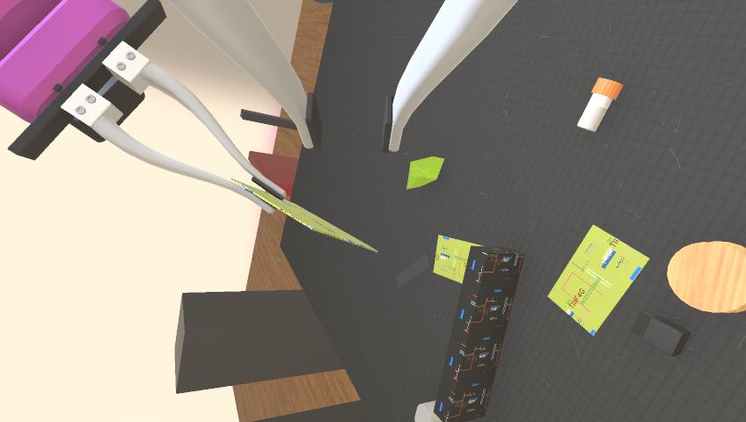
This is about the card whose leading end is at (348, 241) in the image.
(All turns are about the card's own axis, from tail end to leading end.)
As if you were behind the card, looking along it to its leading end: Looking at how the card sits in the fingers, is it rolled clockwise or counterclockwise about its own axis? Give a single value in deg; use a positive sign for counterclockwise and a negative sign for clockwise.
-14
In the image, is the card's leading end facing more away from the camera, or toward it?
toward
